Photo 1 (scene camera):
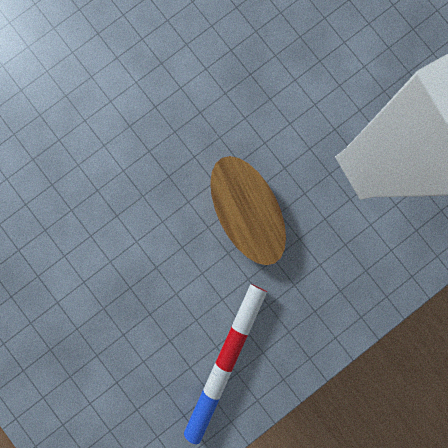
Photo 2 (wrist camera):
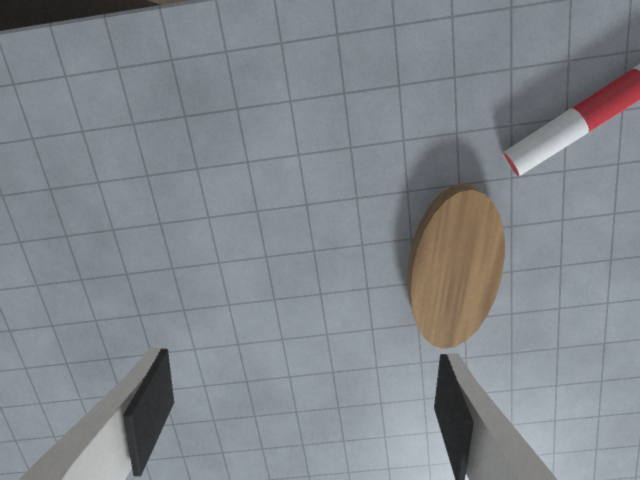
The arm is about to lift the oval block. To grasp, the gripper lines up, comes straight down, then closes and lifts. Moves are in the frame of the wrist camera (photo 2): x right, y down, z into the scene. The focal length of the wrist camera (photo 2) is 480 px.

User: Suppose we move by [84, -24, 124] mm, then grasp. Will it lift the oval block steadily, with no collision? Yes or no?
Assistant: Yes

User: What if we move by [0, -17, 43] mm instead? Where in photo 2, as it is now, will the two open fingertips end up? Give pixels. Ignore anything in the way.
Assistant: [201, 308] and [412, 312]

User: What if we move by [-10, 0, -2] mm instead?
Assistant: [139, 377] and [407, 383]
